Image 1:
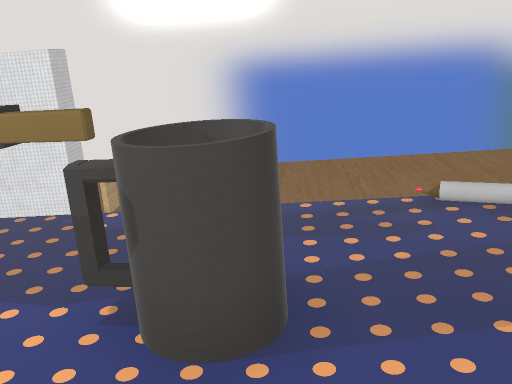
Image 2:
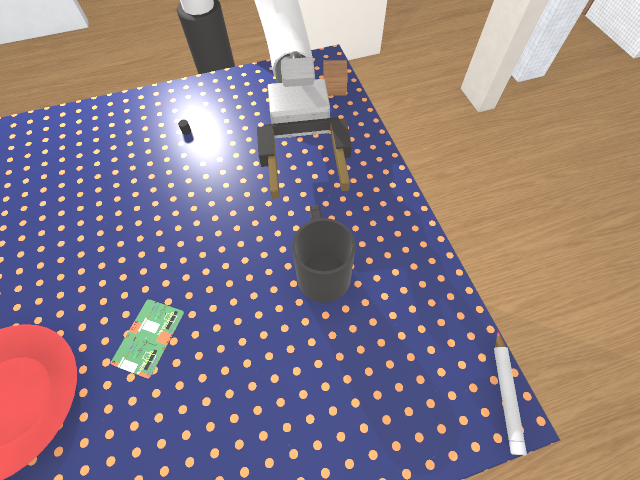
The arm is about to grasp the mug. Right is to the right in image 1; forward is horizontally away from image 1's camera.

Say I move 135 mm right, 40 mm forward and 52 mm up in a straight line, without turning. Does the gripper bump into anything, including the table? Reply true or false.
false
